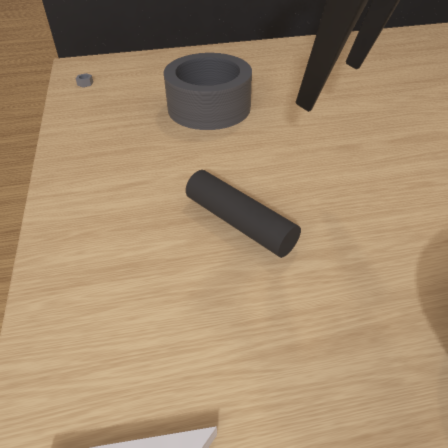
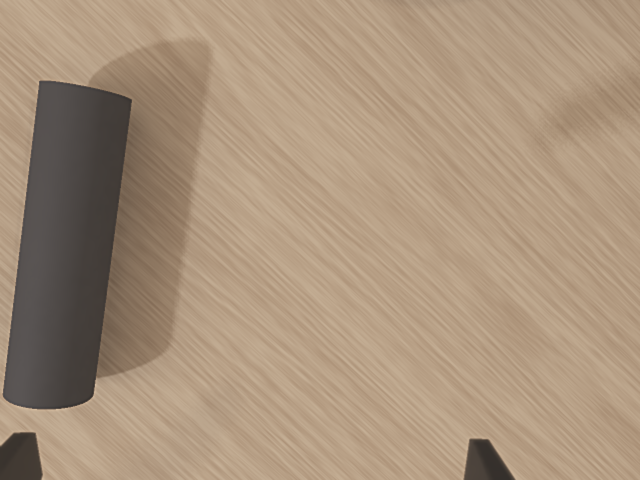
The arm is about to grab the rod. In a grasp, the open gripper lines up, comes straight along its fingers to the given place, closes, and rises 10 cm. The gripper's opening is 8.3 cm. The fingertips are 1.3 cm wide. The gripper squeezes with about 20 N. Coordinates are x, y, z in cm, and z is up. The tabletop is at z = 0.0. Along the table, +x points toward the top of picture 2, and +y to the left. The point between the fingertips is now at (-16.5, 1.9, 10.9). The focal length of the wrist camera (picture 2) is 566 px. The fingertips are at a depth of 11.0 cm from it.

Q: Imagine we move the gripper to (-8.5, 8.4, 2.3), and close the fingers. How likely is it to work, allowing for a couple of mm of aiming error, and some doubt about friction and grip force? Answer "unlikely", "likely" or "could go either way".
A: could go either way
